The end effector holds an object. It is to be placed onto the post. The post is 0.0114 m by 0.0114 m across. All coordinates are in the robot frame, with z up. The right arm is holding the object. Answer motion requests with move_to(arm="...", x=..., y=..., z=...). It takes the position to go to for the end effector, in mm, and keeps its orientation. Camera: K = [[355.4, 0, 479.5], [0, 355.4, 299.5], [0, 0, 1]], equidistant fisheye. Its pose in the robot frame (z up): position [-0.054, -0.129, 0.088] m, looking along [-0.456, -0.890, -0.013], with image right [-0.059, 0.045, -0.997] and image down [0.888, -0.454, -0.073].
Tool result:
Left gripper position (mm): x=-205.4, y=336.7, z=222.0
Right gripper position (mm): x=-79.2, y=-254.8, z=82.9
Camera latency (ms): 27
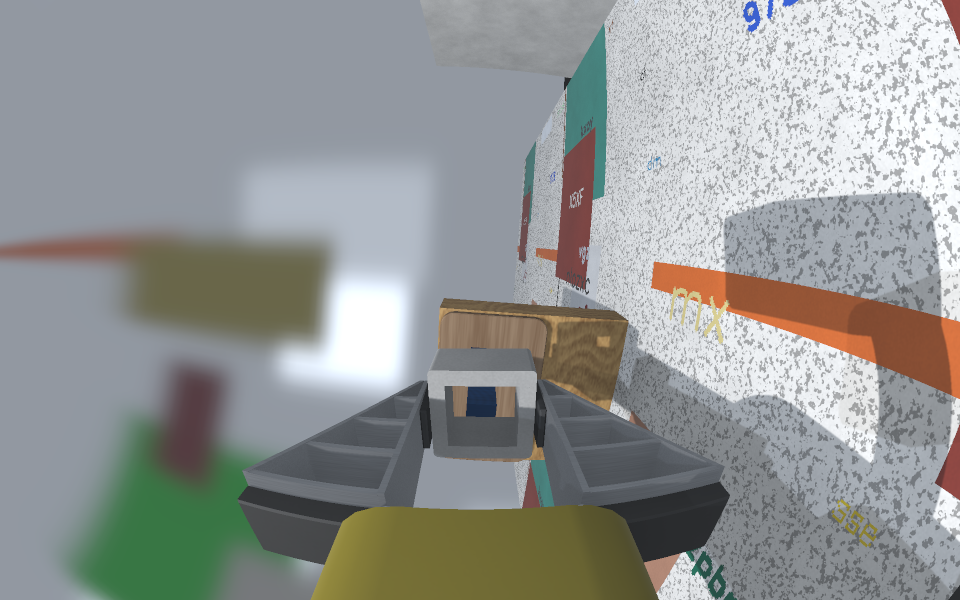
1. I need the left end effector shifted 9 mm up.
move_to(arm="left", x=-205.4, y=336.7, z=231.0)
